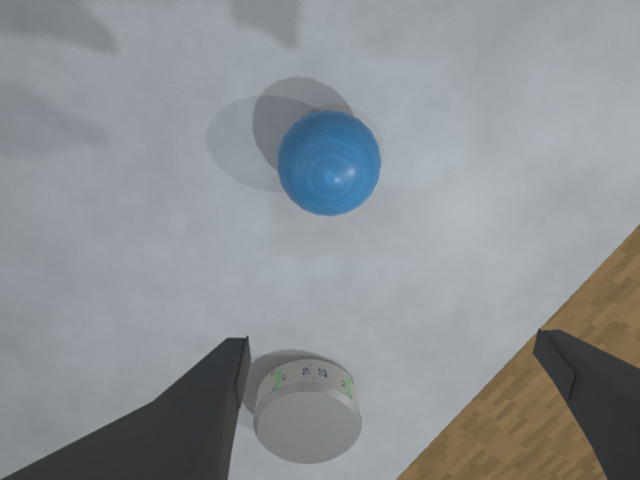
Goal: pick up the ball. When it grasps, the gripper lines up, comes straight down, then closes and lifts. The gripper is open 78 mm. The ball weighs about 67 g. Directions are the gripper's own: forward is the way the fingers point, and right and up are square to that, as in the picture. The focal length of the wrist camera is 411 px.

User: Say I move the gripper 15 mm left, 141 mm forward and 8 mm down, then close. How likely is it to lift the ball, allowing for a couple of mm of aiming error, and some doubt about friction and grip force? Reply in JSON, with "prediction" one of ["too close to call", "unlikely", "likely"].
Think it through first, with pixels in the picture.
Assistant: Open fingertips: (261, 205) and (392, 202)
Their height above the table: 32 mm
Way in: clear.
The fingers overlap it by 20 mm from their tips.
They meet a corner or a slope.
That's too steep for friction to hold.
Answer: {"prediction": "unlikely"}

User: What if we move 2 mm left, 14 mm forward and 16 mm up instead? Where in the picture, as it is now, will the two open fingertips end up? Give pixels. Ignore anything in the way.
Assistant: (243, 271) and (514, 264)

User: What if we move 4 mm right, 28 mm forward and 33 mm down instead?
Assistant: (282, 371) and (493, 366)

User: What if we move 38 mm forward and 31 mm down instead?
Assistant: (272, 348) and (472, 343)
